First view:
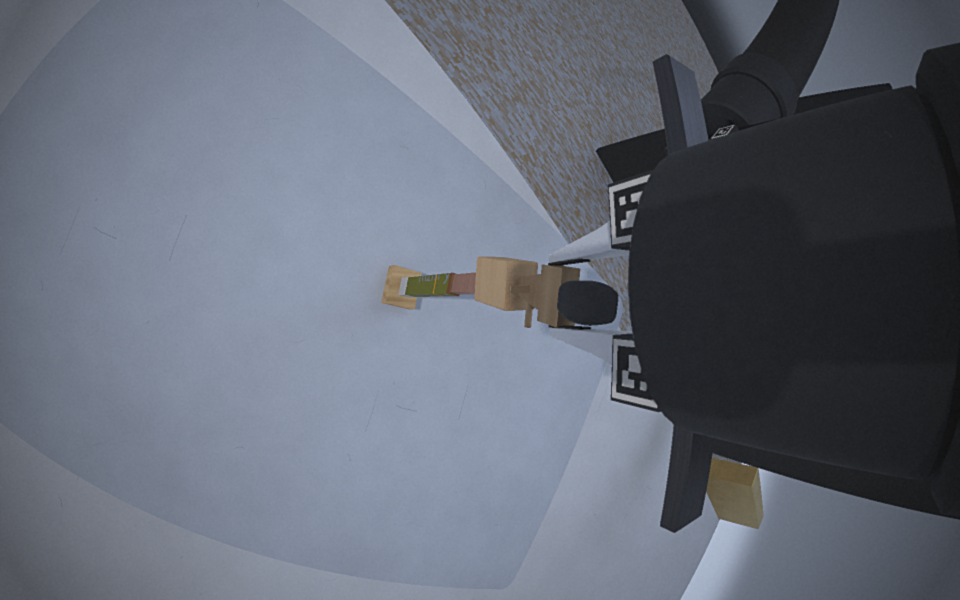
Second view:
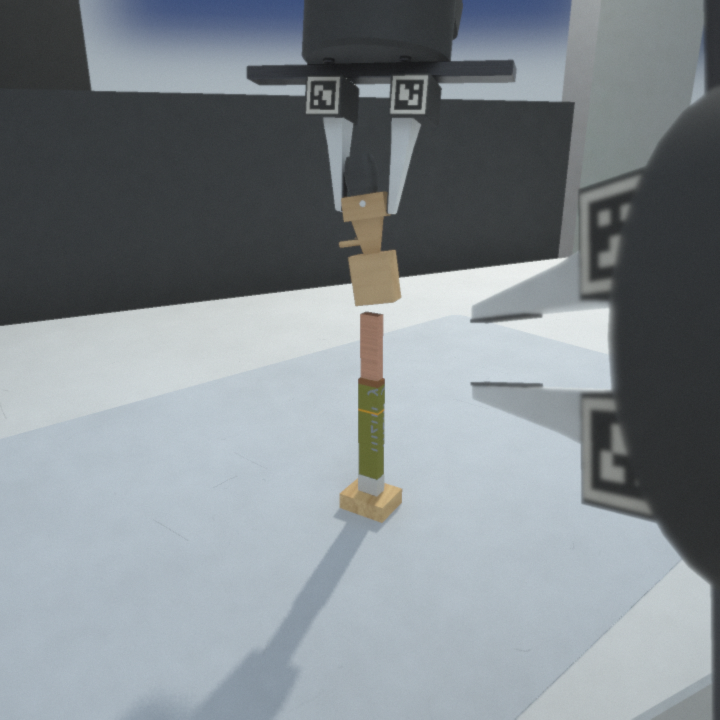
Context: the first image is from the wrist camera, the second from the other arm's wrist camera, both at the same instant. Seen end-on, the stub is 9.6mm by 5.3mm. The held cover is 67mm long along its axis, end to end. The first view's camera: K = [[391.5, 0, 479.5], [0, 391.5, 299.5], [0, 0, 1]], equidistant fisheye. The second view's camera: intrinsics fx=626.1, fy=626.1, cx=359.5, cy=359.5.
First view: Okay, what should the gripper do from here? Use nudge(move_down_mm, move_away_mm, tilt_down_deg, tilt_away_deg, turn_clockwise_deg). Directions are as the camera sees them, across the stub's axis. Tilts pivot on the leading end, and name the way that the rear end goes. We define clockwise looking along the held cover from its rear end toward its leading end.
nudge(1.8, 6.1, -10, 6, 15)
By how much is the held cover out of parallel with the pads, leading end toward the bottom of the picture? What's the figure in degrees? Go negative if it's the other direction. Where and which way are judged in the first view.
-11
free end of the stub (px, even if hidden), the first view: [495, 282]
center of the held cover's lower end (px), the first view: [490, 278]
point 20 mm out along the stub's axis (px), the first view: [524, 280]
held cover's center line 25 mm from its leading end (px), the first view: [524, 286]
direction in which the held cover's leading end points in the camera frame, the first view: [-0.52, -0.17, 0.84]
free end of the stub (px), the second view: [371, 314]
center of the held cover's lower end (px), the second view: [378, 302]
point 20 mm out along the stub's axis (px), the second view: [371, 271]
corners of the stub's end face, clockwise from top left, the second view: [360, 313], [365, 311], [383, 314], [377, 316]
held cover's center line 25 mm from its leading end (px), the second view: [371, 249]
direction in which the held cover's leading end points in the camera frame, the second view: [0.14, 0.97, 0.21]
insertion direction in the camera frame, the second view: [0.00, 0.94, 0.34]
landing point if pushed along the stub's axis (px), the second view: [378, 310]
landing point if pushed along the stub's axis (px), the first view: [484, 278]
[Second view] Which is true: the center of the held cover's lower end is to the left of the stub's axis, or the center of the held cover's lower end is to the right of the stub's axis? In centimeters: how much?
0.32 cm right
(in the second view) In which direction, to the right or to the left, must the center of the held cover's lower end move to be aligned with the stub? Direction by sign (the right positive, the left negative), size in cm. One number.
-0.32
